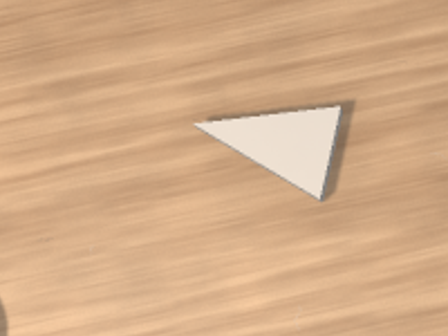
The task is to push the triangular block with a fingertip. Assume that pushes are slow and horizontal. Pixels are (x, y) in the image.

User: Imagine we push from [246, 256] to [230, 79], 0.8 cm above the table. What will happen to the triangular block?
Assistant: It slides, and turns clockwise by about 45° (seen from above).
